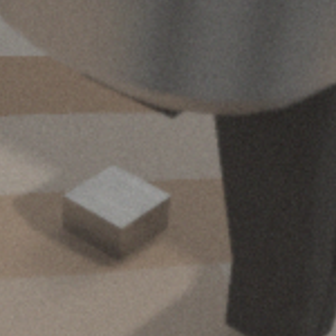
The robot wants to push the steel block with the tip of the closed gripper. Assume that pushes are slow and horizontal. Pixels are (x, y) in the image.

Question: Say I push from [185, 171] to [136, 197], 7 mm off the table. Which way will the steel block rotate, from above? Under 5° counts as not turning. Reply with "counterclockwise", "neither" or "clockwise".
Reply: neither
